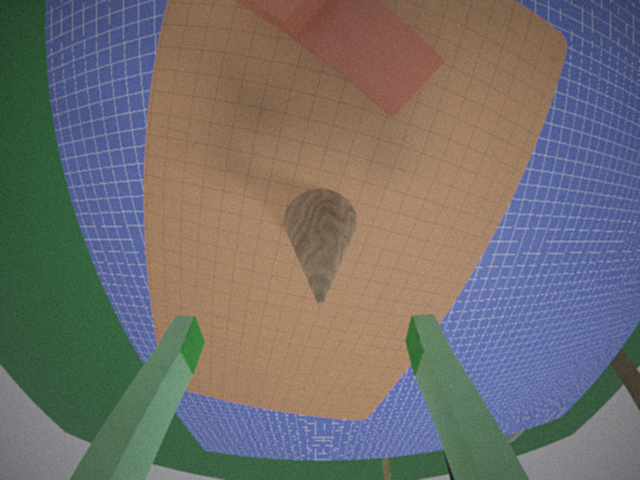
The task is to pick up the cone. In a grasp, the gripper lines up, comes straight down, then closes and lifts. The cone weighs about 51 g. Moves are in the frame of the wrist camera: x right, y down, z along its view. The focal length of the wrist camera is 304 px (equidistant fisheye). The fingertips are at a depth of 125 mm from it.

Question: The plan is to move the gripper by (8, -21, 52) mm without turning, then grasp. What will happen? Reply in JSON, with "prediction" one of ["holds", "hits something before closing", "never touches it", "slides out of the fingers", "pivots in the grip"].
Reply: {"prediction": "holds"}
